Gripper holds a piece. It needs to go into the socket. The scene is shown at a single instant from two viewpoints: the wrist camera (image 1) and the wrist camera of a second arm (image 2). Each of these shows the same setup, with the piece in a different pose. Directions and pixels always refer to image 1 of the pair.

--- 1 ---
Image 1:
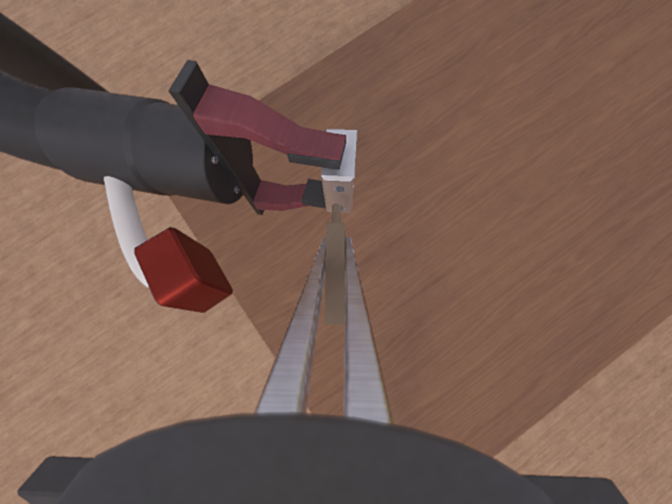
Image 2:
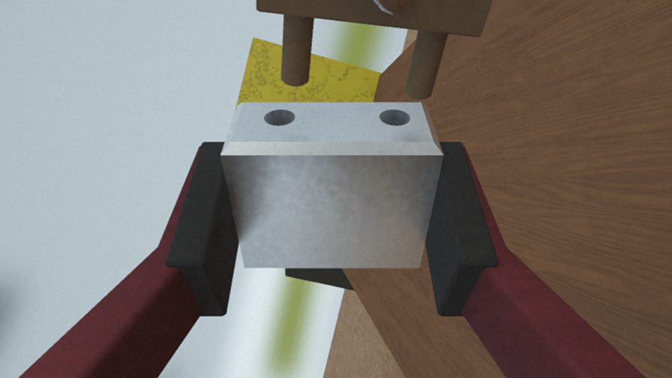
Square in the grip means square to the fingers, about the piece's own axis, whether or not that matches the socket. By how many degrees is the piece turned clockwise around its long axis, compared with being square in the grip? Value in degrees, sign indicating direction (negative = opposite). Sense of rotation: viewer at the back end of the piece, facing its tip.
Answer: 0
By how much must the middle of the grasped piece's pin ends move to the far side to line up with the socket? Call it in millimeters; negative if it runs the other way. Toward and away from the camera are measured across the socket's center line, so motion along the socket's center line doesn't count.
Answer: -3.8
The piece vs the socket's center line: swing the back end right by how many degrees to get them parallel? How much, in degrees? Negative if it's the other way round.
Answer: -4
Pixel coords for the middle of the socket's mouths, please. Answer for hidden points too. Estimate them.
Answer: (340, 199)
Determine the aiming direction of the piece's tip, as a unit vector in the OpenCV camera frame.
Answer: [0.01, -0.97, 0.24]

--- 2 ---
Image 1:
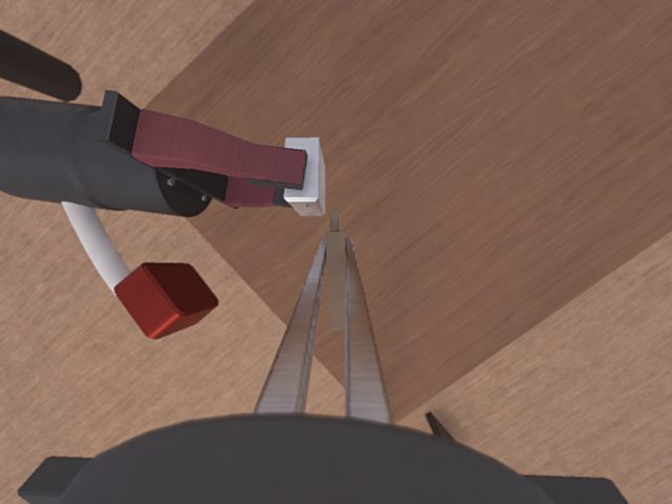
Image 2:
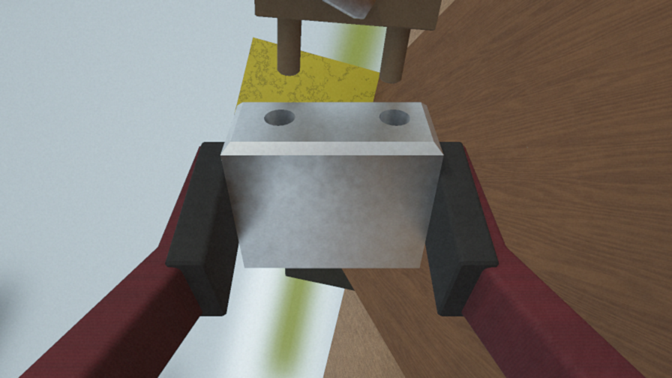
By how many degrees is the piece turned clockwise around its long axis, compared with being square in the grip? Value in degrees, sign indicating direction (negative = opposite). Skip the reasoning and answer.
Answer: 0
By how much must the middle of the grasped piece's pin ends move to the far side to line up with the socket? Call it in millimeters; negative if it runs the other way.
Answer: +1.0
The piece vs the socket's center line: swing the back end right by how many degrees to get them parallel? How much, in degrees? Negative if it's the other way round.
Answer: -4
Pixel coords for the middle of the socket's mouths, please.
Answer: (309, 210)
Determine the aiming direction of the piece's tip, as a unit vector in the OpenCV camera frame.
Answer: [-0.06, -1.00, 0.00]

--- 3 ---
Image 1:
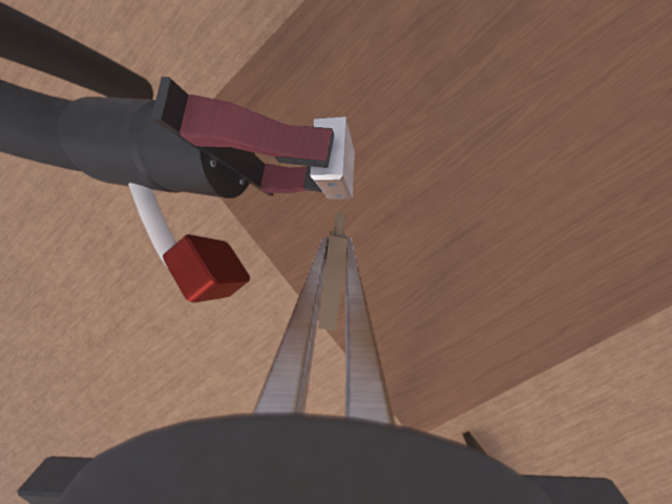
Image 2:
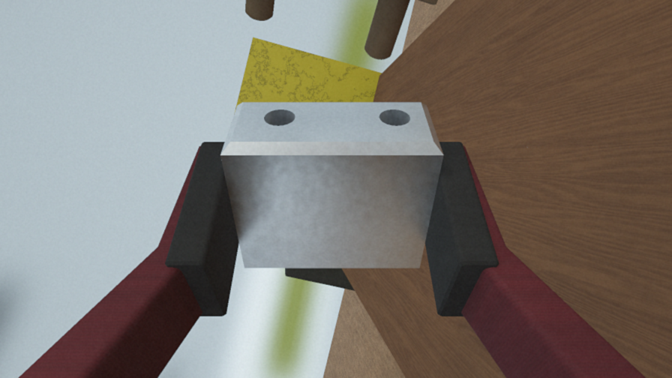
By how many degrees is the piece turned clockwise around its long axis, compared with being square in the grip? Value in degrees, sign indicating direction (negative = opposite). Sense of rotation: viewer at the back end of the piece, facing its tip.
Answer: +3
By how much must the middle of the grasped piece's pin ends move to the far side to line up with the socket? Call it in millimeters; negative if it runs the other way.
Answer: +4.8
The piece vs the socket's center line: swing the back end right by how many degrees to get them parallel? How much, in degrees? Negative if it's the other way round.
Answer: +4
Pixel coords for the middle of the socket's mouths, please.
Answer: (335, 190)
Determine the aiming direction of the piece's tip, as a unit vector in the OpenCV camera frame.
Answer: [0.12, -0.98, -0.13]
